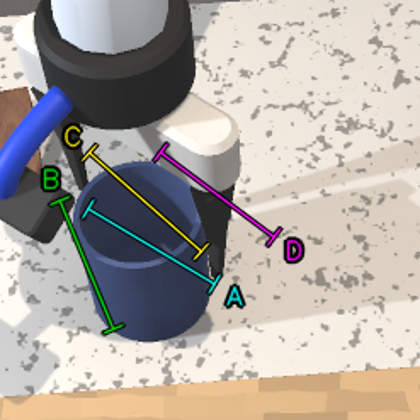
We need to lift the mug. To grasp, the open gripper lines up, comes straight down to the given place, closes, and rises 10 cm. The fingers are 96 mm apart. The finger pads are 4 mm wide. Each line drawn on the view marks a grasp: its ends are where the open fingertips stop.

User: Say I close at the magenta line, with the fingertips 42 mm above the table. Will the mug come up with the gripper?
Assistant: Yes.
